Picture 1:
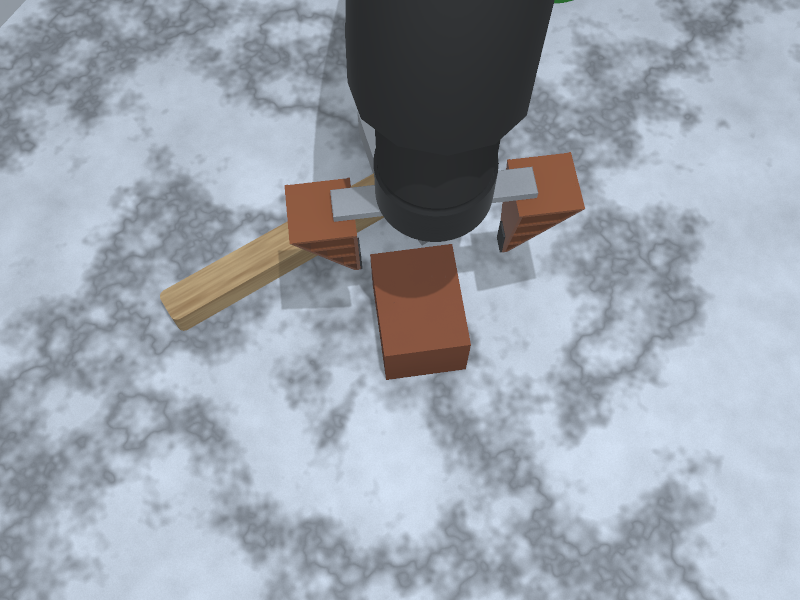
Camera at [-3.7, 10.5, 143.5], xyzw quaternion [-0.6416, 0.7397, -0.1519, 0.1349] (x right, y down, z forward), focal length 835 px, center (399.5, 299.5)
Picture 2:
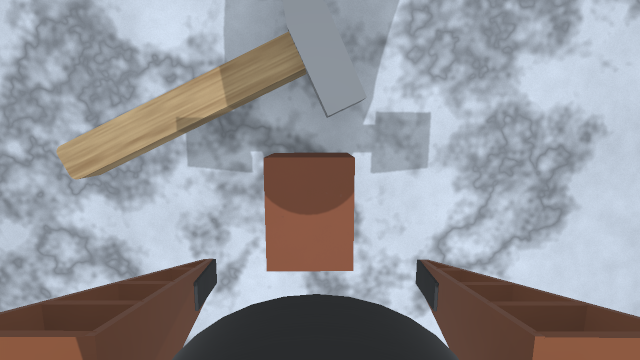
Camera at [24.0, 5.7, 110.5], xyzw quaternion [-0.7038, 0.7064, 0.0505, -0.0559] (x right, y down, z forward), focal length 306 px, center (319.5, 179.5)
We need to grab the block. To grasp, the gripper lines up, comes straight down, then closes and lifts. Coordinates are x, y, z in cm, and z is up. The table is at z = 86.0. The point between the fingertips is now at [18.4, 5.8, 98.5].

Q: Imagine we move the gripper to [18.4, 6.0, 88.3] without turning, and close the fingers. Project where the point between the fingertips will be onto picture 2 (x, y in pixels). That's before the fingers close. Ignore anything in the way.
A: [314, 209]

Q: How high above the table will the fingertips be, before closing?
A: 2.3 cm

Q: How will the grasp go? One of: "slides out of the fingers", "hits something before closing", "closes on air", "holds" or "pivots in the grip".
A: holds

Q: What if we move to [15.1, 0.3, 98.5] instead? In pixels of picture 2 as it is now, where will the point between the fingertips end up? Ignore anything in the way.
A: [443, 342]

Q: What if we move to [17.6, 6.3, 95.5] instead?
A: [307, 258]

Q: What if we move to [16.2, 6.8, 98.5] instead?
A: [294, 320]

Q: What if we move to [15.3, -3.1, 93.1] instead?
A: [463, 278]

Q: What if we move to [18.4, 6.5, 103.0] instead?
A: [290, 344]

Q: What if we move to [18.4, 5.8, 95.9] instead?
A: [316, 248]

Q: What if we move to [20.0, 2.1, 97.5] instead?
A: [400, 226]
